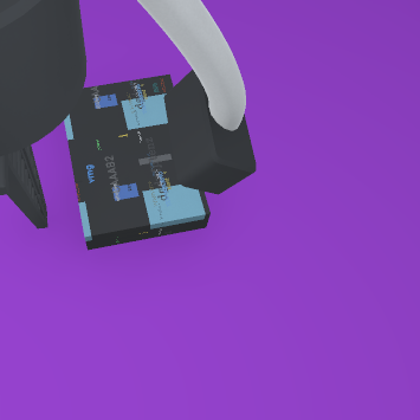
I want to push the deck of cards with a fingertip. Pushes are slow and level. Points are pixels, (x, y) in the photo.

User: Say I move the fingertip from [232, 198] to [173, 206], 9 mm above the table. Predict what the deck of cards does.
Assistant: It slides, and turns clockwise by about 15° (seen from above).
